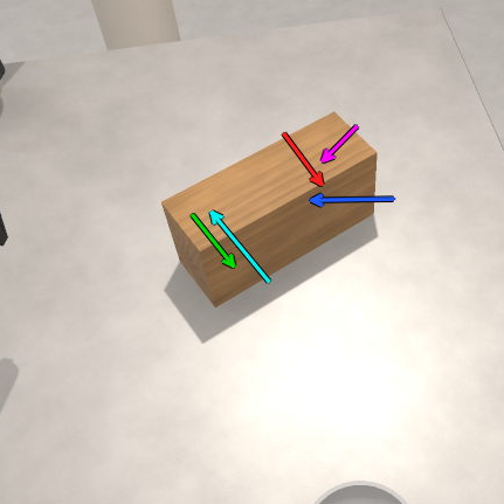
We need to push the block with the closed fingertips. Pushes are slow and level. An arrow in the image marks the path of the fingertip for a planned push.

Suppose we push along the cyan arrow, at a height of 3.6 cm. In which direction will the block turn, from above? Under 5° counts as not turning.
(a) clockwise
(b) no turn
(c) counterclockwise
a
